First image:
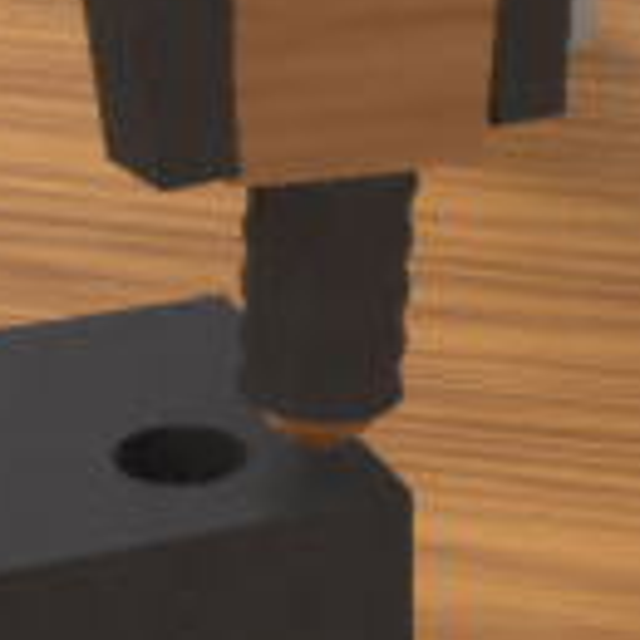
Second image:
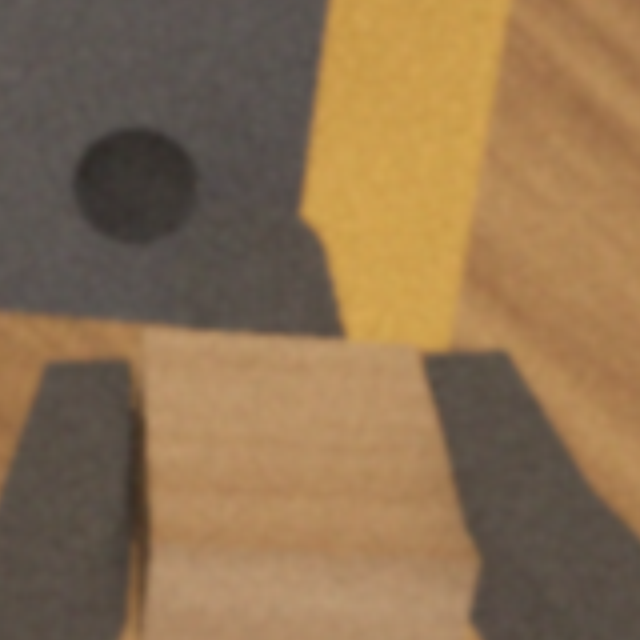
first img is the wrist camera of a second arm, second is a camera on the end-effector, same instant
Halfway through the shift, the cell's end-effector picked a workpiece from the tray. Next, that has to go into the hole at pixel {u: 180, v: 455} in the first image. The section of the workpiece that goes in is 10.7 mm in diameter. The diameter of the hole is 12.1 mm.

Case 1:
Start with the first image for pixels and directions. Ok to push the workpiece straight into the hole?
No. Swing the workpiece's tail end 3 degrees left and 2 degrees away from the camera, pivoting on its tip. Shift the workpiece 12 mm left. Then push it straight in.
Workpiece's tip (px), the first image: [317, 439]
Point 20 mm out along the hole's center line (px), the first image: [171, 240]
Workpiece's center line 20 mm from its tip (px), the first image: [328, 228]
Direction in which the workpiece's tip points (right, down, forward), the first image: [-0.11, 0.80, 0.60]
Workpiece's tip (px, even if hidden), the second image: [248, 246]
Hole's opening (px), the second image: [136, 186]
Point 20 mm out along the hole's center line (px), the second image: [132, 274]
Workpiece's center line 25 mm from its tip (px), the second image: [269, 382]
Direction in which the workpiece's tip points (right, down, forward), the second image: [-0.05, -0.49, 0.87]
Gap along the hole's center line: 2 mm
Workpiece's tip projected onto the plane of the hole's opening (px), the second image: [247, 240]
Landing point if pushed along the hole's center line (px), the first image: [317, 455]
